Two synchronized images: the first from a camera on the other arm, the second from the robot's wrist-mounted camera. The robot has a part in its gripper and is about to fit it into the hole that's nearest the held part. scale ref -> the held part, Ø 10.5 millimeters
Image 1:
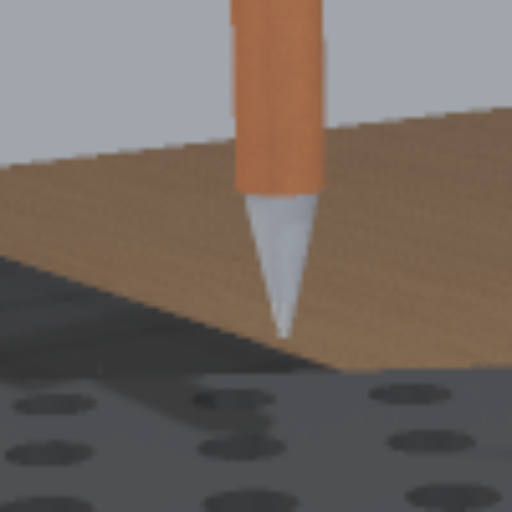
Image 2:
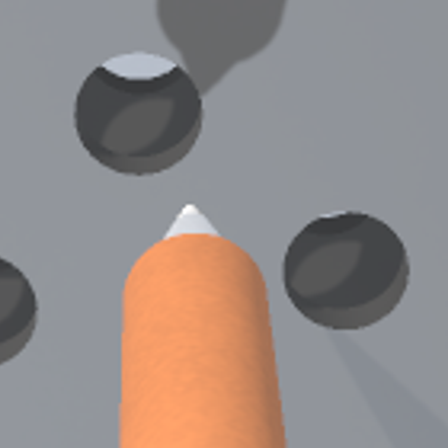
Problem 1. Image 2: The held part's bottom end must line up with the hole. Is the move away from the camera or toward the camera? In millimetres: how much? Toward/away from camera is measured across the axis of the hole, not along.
3.5 mm toward

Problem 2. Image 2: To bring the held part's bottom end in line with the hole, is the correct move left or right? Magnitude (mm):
4.1 mm left

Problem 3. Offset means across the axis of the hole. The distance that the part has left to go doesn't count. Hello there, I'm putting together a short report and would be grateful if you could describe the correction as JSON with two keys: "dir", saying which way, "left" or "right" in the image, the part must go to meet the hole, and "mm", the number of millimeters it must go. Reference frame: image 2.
{"dir": "left", "mm": 4.1}

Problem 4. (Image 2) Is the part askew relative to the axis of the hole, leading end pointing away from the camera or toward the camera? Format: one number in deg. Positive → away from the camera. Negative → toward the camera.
0.0

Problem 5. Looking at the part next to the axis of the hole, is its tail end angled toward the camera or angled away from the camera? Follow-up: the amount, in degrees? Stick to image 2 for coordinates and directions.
0.0 degrees

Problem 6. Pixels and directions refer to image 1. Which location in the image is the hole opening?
[241, 447]

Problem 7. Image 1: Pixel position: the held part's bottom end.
[284, 336]

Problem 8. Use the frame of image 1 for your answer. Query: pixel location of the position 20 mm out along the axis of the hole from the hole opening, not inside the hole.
[237, 283]

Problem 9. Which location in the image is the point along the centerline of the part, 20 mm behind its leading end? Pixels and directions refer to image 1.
[280, 167]

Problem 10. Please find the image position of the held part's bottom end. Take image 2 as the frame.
[190, 210]

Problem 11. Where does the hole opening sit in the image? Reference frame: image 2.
[138, 114]

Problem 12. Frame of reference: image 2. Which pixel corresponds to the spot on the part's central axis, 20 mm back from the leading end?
[196, 314]

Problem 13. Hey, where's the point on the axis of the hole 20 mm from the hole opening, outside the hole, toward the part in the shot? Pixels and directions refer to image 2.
[137, 200]

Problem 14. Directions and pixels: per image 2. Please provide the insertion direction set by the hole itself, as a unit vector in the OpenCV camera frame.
[0.00, -0.22, 0.98]

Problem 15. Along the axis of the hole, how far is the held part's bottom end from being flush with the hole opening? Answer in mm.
13.5 mm

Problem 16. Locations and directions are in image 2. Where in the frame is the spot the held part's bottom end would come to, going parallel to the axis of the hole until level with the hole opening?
[187, 152]

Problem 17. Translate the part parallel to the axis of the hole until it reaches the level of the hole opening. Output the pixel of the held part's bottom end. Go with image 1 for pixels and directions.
[286, 446]
